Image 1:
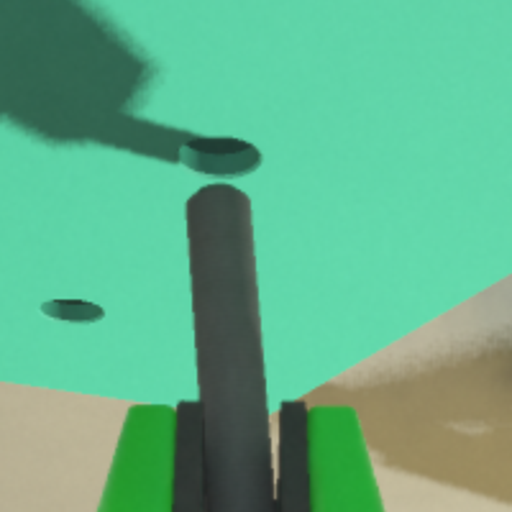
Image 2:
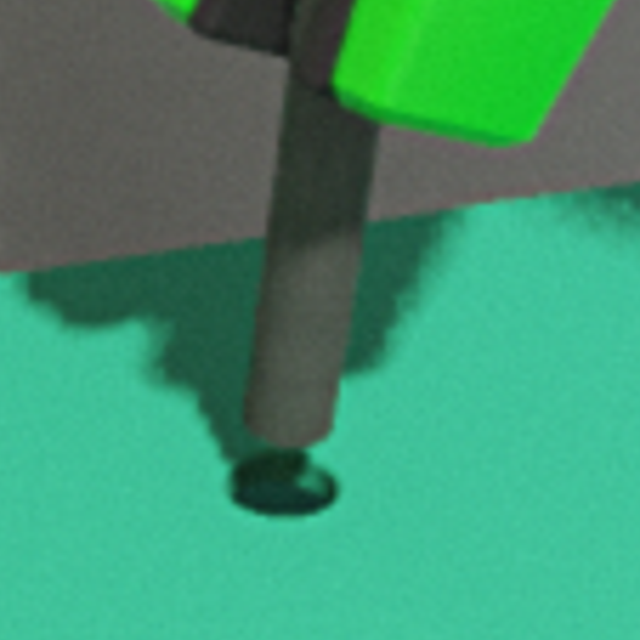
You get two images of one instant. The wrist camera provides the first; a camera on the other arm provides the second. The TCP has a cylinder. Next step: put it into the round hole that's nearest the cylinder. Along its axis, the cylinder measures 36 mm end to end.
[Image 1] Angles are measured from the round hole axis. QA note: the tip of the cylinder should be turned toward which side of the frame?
Right
